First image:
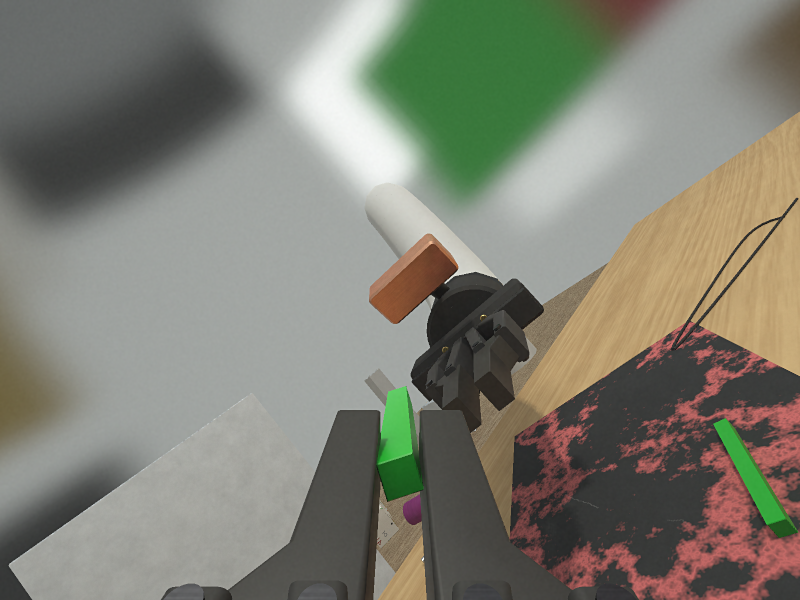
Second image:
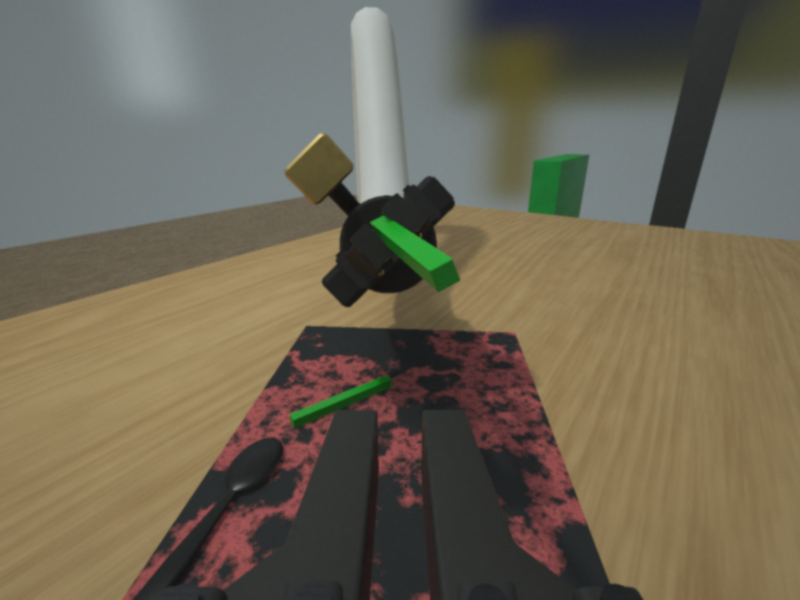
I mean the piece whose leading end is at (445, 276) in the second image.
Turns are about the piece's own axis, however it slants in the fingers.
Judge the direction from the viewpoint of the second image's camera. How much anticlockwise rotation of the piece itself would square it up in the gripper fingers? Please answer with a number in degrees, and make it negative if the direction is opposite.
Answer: 18
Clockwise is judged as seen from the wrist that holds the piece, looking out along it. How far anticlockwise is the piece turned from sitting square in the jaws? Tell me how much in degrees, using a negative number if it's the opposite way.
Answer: 18
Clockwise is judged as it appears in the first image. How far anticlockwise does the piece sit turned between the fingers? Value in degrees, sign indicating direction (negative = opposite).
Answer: 18
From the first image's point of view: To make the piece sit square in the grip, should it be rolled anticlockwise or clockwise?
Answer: clockwise
